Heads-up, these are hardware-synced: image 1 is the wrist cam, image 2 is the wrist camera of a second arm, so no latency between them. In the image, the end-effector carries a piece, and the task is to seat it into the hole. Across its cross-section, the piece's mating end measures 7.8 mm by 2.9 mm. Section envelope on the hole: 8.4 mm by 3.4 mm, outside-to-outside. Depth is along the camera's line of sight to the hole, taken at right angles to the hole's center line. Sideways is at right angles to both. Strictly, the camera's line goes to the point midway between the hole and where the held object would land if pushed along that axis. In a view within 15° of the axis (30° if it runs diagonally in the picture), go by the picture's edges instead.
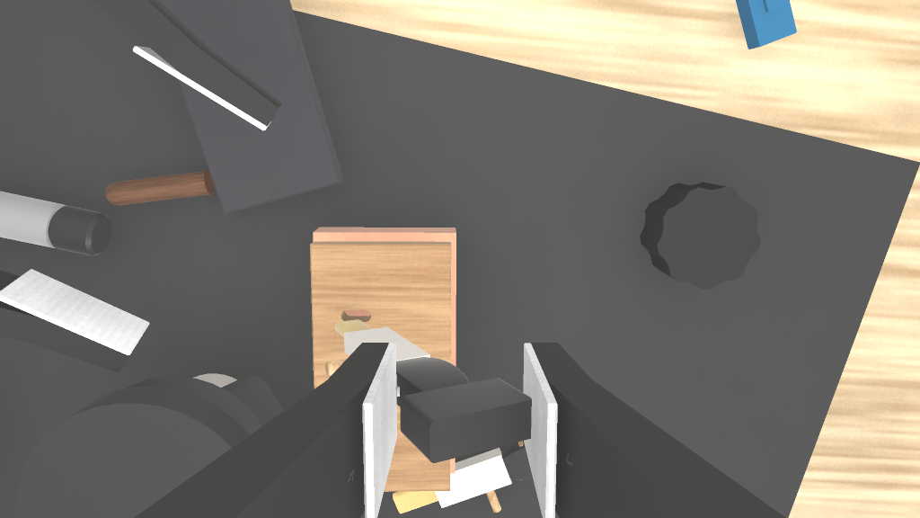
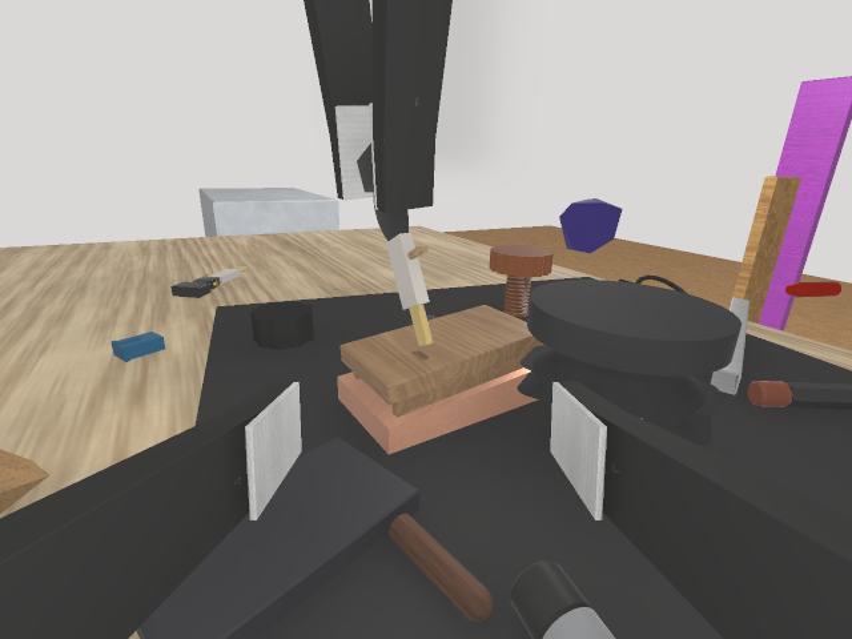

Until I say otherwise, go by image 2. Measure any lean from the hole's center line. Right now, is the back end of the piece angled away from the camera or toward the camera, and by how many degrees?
Away from the camera, 23 degrees

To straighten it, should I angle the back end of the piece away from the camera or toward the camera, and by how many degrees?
Toward the camera, 23 degrees

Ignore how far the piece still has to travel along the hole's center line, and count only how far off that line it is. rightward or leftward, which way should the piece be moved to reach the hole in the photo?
leftward

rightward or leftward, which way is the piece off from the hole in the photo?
rightward

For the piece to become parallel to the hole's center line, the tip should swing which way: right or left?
left

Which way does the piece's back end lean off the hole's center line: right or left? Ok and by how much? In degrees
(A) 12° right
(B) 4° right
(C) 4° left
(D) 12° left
D
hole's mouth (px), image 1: (356, 316)
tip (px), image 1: (348, 325)
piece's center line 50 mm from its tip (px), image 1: (426, 385)
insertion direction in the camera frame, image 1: [-0.04, -0.13, 0.99]
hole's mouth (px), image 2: (420, 355)
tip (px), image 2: (426, 344)
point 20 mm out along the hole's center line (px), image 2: (418, 303)
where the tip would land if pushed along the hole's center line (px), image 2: (426, 355)
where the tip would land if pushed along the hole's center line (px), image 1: (350, 321)

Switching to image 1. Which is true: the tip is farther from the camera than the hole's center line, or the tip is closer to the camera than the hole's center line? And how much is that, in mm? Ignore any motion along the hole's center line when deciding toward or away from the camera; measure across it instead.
farther, 2.2 mm

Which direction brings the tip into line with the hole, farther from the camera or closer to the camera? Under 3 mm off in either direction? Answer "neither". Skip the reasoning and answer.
neither
